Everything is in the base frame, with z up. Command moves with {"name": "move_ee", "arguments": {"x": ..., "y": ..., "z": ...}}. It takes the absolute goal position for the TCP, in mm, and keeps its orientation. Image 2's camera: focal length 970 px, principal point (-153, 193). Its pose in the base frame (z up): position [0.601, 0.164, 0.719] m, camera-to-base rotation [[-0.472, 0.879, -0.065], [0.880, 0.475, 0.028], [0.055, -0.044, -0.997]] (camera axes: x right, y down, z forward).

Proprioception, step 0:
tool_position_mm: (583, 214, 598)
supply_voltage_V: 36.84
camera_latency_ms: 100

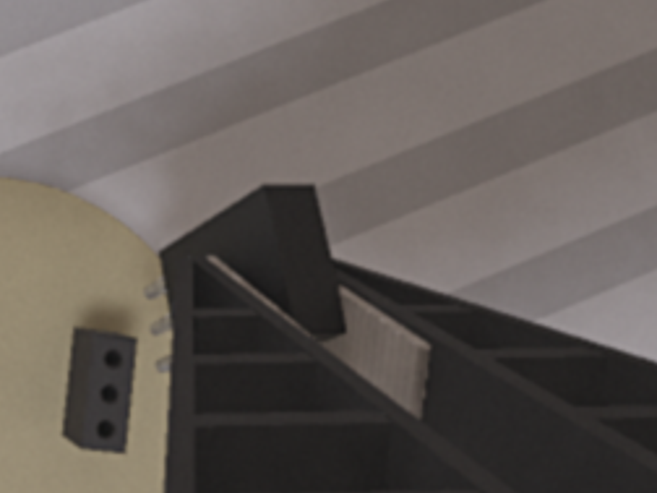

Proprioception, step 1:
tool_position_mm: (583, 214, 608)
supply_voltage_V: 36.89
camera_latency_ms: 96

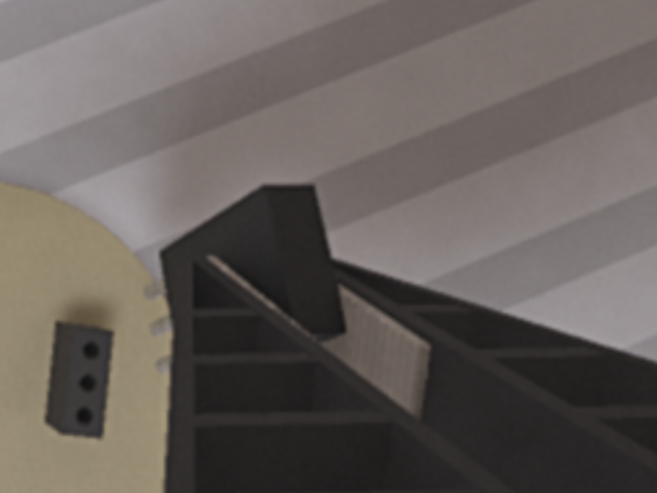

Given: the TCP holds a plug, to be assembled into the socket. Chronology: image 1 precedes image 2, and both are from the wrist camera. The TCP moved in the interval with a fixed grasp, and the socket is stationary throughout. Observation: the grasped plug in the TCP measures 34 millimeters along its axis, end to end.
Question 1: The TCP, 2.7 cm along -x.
{"name": "move_ee", "arguments": {"x": 556, "y": 214, "z": 608}}
